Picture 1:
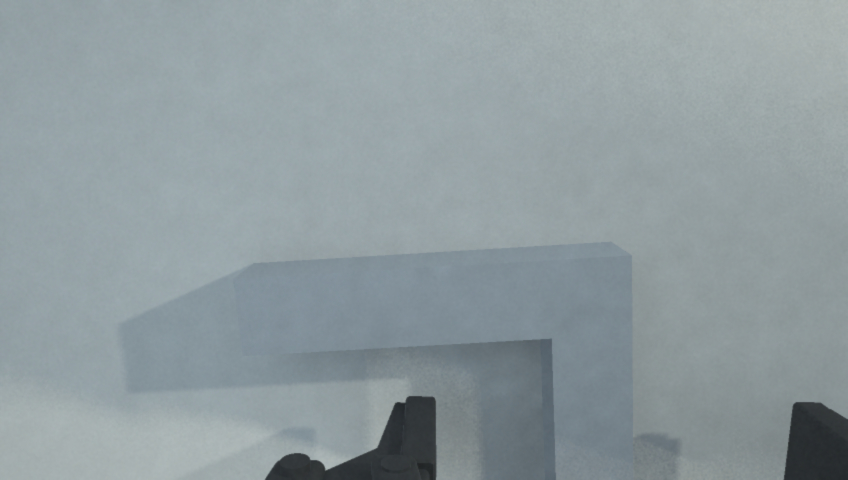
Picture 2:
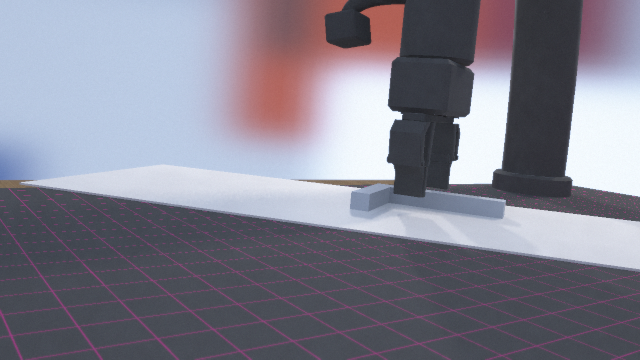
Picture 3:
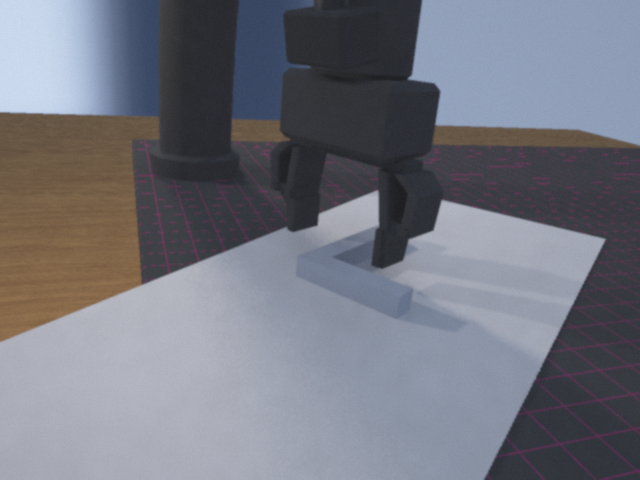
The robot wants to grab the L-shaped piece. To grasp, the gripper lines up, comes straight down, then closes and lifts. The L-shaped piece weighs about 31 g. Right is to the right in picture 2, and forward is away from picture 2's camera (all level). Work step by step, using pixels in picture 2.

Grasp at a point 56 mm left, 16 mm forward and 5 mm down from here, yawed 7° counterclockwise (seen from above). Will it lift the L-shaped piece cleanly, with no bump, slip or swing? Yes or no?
Open fingertips: [344, 193] and [366, 185]
Their height above the table: 7 mm
Way in: clear.
Between the pads: nothing. They close 4 mm to the side of it.
Answer: No
